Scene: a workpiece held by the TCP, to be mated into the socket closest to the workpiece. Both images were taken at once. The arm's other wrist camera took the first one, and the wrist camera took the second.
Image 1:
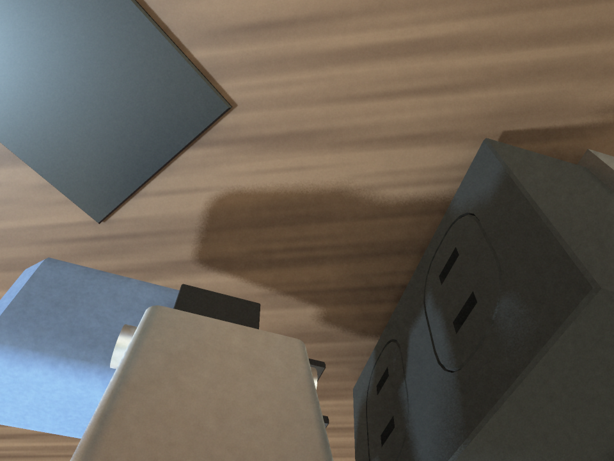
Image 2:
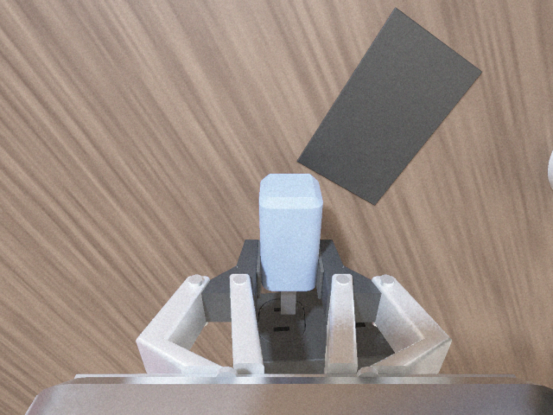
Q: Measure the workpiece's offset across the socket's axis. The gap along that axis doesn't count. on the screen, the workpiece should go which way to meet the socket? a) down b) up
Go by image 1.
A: b
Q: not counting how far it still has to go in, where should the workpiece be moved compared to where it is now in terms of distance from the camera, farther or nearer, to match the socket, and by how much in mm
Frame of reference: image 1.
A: farther, 6.5 mm
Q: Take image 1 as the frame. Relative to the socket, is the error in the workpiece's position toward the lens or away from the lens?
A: Toward the lens
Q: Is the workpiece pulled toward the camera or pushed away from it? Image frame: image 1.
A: pulled
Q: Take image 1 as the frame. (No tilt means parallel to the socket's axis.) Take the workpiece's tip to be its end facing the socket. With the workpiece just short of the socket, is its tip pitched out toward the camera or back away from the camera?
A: Back away from the camera
